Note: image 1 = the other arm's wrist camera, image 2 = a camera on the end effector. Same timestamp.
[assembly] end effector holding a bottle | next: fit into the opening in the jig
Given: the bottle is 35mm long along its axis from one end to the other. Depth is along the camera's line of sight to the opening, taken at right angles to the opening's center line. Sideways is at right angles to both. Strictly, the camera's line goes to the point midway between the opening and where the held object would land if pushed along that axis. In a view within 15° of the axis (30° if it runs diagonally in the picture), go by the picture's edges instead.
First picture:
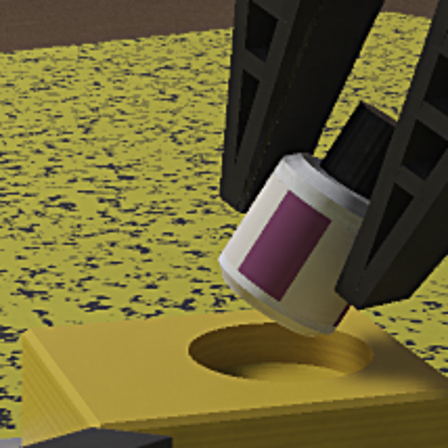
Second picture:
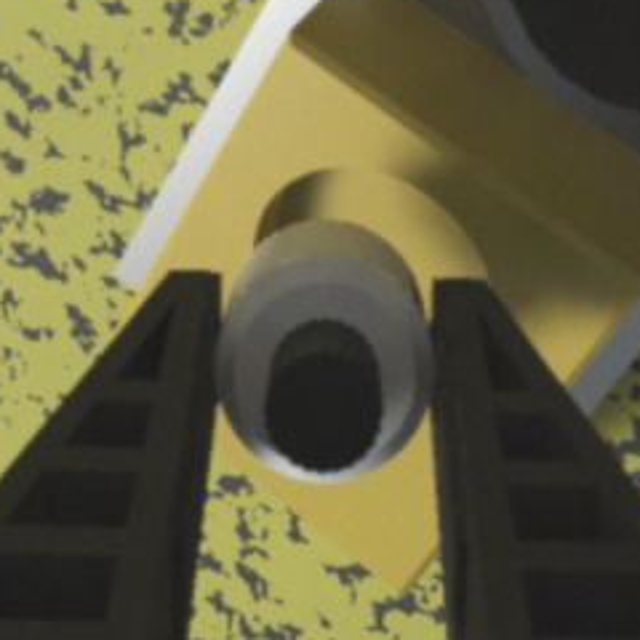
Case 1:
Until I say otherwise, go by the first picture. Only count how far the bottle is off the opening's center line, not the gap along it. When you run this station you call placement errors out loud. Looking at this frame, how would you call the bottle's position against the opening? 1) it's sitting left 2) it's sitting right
1

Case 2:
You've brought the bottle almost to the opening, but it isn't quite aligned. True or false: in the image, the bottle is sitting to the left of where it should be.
True

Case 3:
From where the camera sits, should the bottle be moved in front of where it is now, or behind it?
in front

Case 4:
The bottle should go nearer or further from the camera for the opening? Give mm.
Nearer, 1 mm.

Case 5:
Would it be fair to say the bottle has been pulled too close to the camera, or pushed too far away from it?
pushed

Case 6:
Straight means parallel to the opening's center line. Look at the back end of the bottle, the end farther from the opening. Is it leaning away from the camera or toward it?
Away

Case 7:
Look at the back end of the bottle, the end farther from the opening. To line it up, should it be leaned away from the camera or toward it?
Toward it

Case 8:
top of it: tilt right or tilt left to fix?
left
